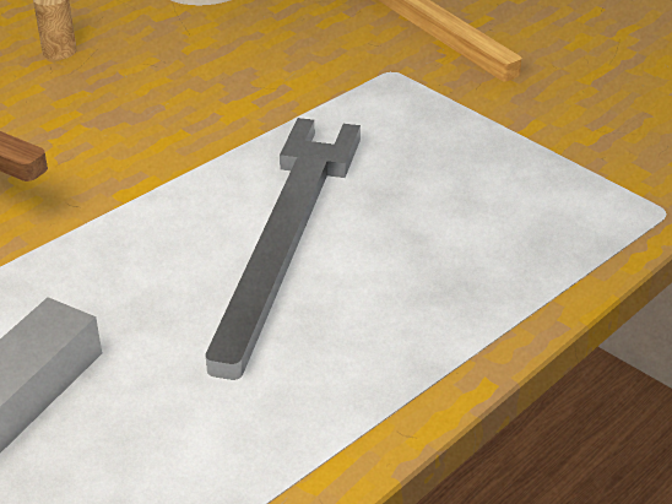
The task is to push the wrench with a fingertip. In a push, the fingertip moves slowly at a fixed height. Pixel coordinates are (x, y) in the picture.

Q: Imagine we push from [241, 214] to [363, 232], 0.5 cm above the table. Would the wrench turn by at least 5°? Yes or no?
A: Yes
